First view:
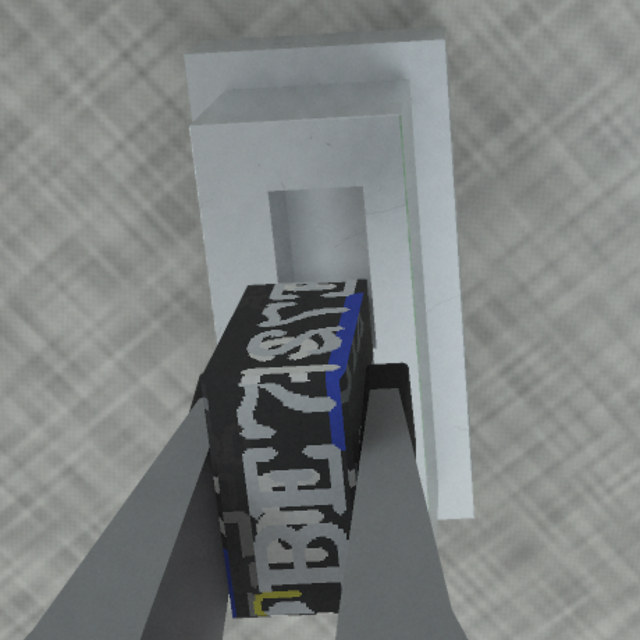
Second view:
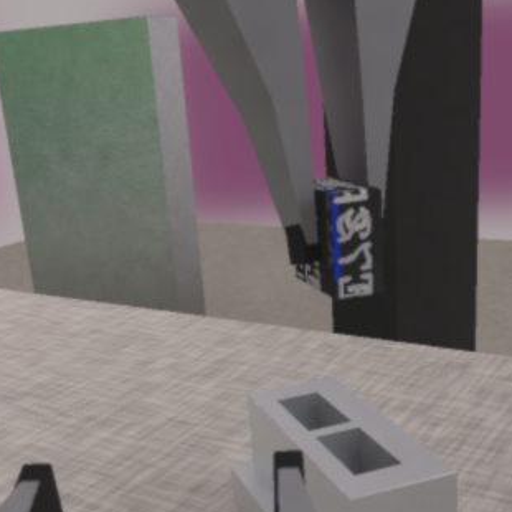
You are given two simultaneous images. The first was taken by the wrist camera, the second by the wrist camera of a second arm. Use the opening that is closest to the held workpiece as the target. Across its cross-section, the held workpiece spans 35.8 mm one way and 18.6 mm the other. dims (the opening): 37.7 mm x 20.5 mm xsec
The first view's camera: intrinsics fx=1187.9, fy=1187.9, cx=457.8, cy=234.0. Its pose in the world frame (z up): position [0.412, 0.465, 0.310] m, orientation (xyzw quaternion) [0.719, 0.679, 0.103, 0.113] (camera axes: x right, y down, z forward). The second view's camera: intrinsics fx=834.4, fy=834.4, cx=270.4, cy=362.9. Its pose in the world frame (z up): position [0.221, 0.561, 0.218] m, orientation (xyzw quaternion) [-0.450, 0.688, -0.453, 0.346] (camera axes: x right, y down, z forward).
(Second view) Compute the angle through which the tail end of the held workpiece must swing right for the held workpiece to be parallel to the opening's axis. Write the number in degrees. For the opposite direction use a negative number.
0

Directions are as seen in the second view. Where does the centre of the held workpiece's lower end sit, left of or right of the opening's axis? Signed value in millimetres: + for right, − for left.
-5

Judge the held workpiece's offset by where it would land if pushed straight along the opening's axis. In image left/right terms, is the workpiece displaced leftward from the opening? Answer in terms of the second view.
Yes

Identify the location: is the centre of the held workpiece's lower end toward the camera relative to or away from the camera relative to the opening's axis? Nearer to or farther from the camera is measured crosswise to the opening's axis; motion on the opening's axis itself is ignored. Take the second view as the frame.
toward

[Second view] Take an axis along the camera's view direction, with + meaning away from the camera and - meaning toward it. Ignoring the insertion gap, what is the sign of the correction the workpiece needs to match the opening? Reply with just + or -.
+

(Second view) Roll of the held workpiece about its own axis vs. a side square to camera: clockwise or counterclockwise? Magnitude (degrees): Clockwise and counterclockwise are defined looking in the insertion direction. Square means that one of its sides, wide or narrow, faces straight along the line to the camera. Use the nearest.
25 degrees counterclockwise
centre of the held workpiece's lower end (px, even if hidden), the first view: (318, 385)
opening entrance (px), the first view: (323, 271)
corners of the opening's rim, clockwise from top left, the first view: (267, 191), (362, 186), (376, 348), (285, 353)
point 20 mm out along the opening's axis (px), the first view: (312, 304)
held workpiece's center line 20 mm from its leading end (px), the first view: (302, 443)
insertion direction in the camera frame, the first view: [0.00, -0.30, 0.95]
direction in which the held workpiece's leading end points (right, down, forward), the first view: [0.00, -0.30, 0.95]
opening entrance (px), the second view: (356, 449)
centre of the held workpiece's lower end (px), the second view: (338, 285)
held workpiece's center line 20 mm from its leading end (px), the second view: (335, 231)
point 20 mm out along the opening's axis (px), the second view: (355, 404)
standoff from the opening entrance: 71 mm
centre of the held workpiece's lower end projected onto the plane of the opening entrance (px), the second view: (345, 459)
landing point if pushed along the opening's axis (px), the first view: (356, 246)

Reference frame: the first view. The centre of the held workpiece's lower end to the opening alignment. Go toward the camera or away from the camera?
away

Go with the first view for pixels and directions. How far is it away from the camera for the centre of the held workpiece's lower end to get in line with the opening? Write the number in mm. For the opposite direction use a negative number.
8
